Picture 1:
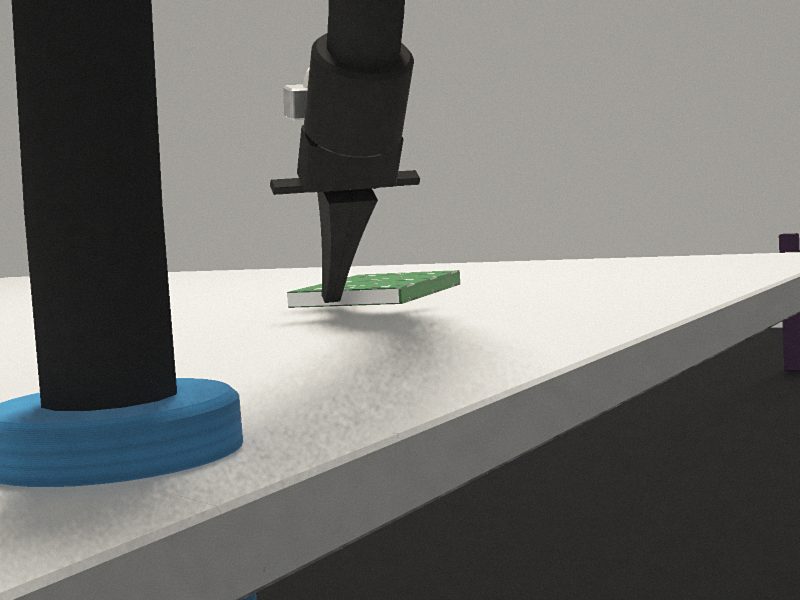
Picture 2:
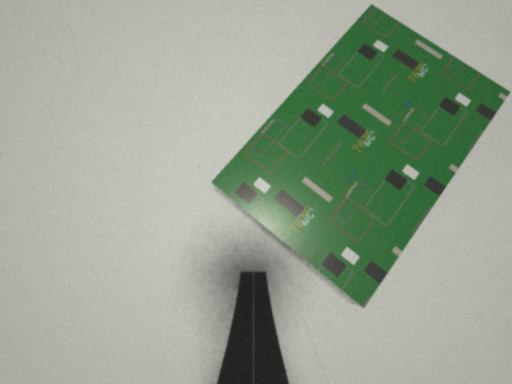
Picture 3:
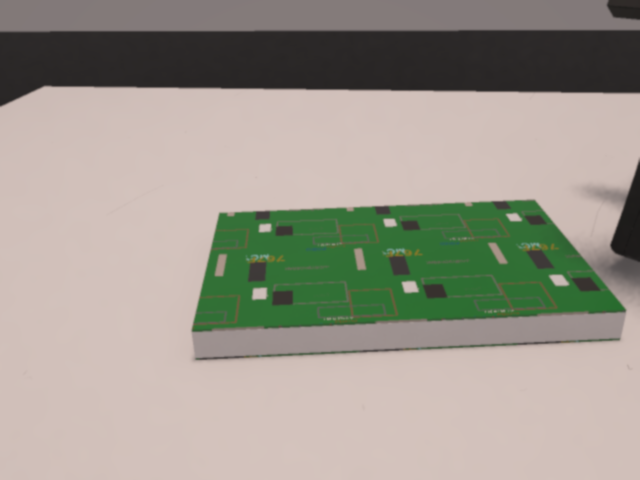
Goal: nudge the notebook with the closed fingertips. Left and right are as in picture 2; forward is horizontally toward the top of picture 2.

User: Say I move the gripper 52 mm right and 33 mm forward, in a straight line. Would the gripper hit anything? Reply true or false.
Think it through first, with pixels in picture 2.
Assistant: Path of the gripper's tip: (253, 276) to (352, 209)
Height above the table: 7 mm to 7 mm
After 18 mm, a finger hits the notebook at (295, 251).
Answer: true

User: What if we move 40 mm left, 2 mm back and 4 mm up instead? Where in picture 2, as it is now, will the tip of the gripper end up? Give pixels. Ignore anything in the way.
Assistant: (169, 280)
